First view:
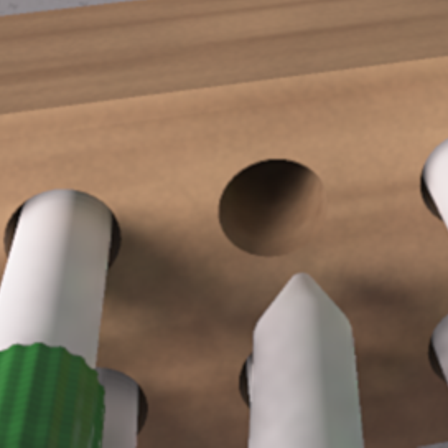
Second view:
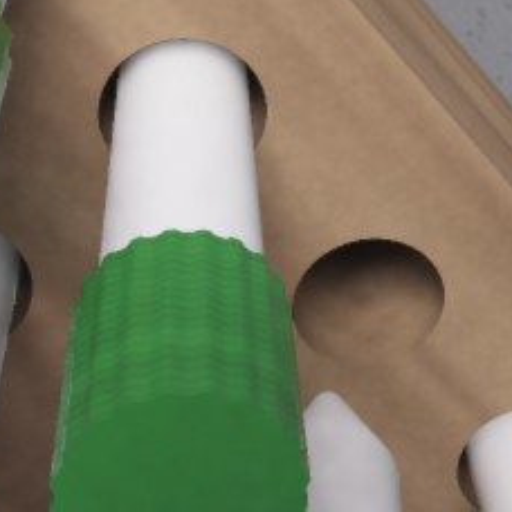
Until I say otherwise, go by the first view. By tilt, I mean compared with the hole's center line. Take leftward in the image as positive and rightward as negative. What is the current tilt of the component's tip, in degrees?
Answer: -6°
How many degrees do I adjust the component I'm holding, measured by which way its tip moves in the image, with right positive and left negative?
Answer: -6°
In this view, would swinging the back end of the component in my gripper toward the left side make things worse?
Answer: Yes
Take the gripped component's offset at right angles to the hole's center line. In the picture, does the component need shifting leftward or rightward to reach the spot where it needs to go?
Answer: It needs shifting leftward.
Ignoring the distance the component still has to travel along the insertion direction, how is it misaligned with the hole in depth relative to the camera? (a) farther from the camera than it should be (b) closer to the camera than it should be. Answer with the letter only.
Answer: a
